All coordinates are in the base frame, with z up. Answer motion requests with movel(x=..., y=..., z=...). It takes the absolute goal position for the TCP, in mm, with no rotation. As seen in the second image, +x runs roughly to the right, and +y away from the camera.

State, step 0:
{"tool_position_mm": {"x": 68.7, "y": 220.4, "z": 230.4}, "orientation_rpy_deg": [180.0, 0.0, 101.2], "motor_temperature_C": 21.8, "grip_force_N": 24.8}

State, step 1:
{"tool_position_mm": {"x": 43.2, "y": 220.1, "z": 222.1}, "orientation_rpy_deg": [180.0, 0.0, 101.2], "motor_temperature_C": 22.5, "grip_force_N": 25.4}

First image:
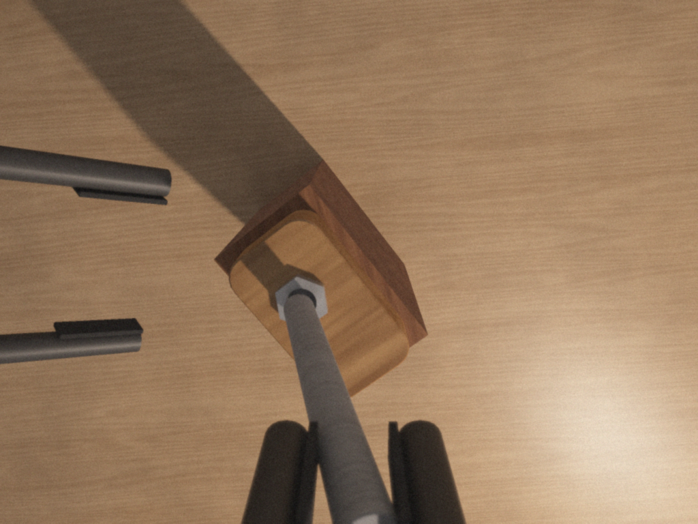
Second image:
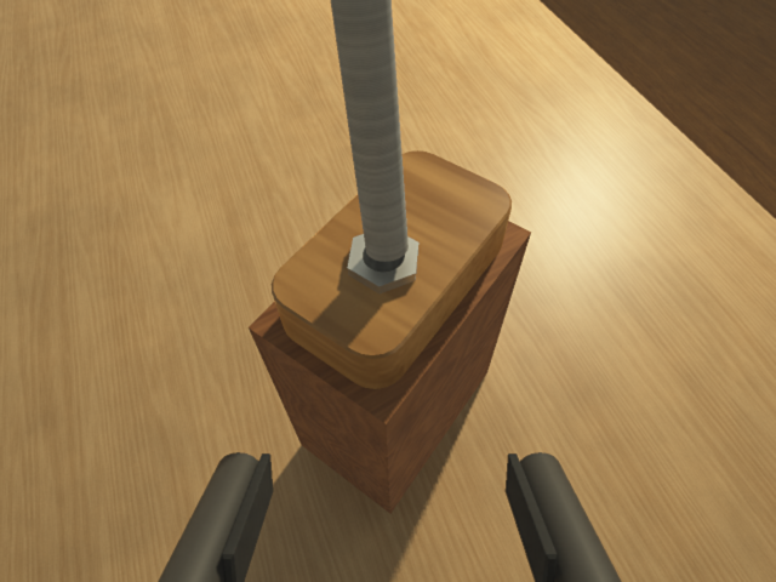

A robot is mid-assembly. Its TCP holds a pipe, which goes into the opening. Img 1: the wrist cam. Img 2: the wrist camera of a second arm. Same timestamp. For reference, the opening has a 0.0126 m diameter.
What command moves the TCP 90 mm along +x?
movel(x=133.2, y=220.1, z=222.1)

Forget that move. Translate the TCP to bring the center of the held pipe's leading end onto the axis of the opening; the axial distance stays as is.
movel(x=42.2, y=220.6, z=222.1)

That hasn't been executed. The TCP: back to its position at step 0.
movel(x=68.7, y=220.4, z=230.4)
